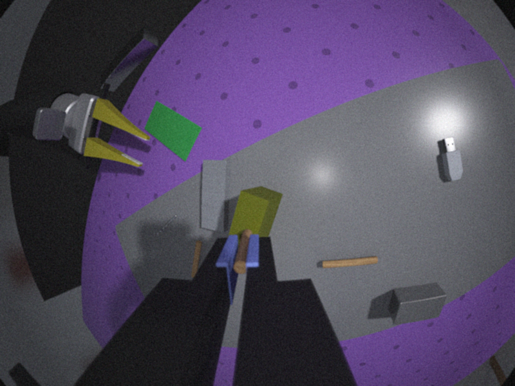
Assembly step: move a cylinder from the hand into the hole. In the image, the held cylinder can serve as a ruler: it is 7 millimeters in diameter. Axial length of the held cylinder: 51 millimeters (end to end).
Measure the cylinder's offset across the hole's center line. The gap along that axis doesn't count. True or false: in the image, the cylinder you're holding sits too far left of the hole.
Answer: False
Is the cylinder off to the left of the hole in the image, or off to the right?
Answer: It's off to the right.
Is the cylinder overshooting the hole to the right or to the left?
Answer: right
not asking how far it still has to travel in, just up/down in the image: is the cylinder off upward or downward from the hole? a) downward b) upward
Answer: b
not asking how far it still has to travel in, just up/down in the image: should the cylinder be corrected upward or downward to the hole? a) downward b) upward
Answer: a
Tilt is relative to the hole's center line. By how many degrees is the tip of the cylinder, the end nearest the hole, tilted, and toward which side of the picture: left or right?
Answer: 19° to the left
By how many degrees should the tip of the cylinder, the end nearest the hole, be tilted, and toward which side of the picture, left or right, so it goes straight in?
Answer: 19° to the right
